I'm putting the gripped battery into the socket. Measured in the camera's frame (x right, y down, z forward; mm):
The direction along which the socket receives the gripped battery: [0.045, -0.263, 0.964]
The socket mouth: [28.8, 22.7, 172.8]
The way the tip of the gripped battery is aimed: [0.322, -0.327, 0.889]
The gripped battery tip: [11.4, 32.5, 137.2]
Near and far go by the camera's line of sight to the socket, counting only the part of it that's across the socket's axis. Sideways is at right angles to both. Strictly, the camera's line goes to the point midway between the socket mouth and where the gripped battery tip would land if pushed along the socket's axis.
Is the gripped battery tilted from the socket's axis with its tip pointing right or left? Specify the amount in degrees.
16.9 degrees right
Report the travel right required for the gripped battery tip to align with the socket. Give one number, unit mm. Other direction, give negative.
15.5
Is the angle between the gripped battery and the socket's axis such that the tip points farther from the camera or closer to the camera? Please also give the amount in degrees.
1.4 degrees closer
